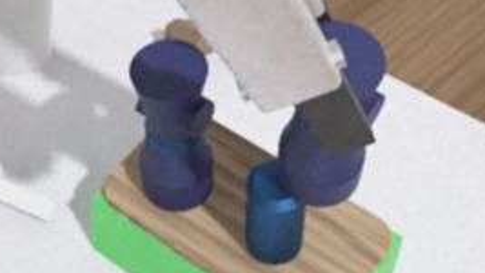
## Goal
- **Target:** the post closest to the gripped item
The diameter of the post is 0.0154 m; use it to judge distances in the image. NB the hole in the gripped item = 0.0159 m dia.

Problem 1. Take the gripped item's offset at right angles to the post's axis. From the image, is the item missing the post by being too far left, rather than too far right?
No
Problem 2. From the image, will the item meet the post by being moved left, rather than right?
Yes
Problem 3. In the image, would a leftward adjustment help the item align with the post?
Yes
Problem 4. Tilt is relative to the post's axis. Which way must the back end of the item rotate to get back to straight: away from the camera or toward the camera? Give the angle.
Away from the camera, 7.7°
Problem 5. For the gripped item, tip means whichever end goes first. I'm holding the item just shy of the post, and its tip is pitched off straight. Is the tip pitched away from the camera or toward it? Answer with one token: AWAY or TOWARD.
AWAY
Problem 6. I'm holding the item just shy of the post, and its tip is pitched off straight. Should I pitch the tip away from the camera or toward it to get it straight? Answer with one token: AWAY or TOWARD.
TOWARD
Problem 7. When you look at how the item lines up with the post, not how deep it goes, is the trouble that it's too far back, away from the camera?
Yes
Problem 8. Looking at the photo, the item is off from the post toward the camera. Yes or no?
No
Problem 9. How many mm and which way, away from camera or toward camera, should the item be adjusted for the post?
3.9 mm toward the camera.
